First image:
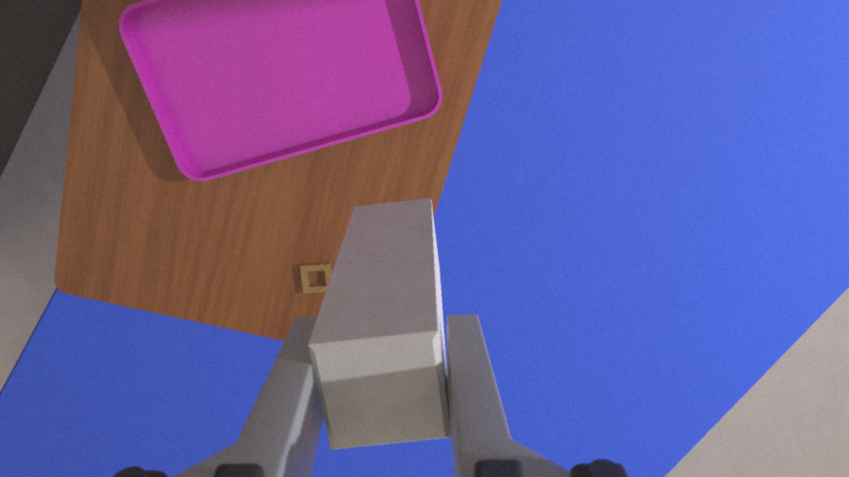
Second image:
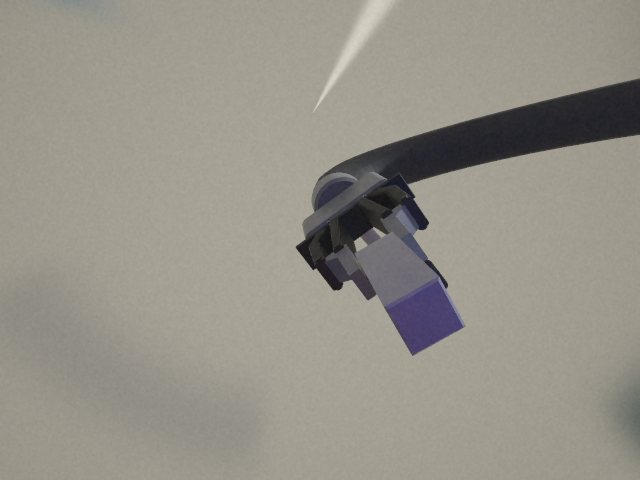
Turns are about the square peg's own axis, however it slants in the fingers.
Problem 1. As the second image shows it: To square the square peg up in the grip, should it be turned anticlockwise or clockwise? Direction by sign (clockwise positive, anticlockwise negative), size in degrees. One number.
-6
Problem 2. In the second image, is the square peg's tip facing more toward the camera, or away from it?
Toward
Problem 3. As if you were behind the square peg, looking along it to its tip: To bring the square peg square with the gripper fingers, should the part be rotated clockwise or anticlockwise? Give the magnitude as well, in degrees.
6 degrees clockwise
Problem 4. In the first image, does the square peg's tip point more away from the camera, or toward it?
Away
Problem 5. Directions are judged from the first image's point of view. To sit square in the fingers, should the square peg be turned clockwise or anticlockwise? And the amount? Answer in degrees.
6 degrees clockwise
